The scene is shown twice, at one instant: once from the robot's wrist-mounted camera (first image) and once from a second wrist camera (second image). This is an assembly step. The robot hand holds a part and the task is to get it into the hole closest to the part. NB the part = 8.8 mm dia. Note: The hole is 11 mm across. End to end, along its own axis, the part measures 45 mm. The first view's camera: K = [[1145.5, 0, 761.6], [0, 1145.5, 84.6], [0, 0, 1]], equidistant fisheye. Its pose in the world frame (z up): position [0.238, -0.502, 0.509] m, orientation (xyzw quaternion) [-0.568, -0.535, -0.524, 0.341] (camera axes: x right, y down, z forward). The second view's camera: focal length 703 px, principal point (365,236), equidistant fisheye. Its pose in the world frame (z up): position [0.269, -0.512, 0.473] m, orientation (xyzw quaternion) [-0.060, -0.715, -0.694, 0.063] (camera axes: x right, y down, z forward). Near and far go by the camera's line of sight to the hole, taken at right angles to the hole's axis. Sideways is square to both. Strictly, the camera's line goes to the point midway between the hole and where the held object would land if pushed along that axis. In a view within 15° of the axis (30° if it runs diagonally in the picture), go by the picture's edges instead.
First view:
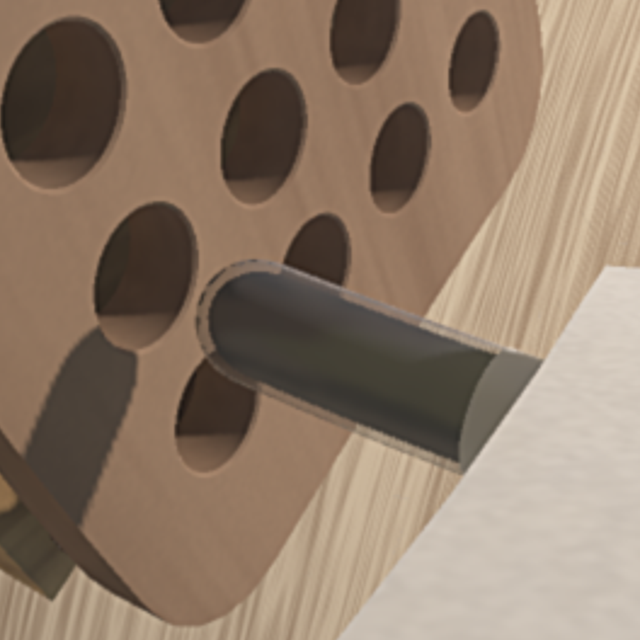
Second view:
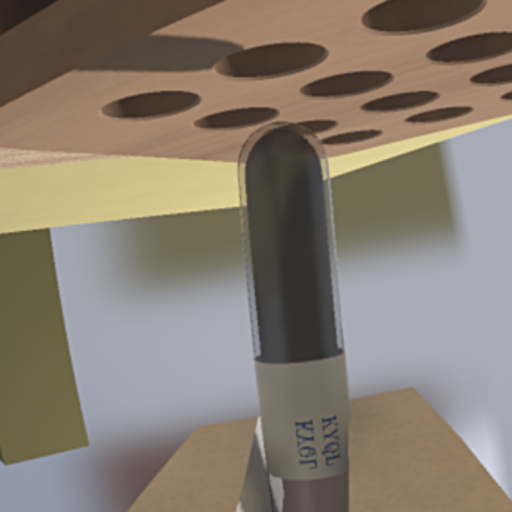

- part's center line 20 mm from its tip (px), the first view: (457,401)
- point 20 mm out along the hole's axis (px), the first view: (372,356)

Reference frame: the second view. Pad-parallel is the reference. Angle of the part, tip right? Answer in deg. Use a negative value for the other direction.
7
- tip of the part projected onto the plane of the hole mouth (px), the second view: (270,62)
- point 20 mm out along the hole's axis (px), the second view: (304,265)
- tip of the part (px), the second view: (279,122)

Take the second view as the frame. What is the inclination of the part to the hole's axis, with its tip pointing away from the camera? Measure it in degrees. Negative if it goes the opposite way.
-2

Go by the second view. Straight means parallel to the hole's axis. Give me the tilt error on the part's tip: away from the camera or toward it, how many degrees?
Toward the camera, 2°

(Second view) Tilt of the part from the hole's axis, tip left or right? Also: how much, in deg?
right, 5°

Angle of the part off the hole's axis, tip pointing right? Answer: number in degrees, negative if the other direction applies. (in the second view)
5
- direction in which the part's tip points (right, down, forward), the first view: [-0.95, -0.25, 0.16]
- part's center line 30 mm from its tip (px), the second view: (307,431)
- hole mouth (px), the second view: (270,62)
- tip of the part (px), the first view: (209,302)
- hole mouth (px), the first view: (148,279)
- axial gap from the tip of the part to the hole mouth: 6.1 mm

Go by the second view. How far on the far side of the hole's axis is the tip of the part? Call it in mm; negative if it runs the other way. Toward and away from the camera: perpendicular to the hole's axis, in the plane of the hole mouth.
0.0
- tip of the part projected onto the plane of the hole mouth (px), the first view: (147,279)
